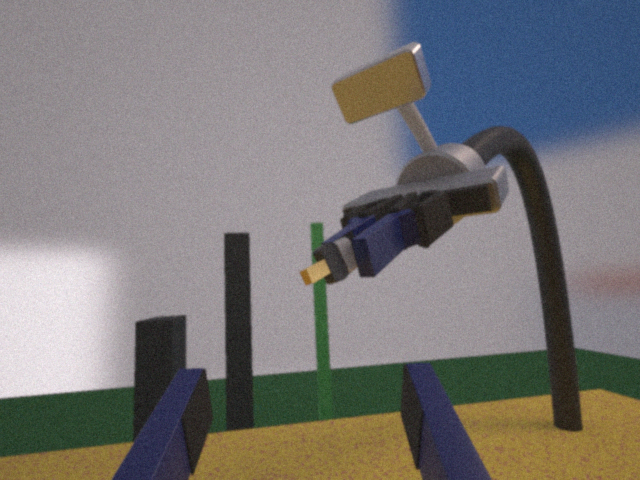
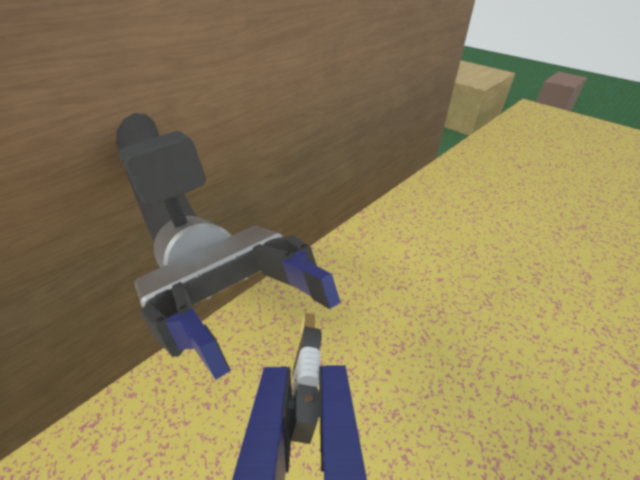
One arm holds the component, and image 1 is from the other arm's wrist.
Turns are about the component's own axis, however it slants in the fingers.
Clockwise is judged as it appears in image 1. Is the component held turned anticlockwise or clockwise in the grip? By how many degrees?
anticlockwise, 15°
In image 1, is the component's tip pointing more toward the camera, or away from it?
toward
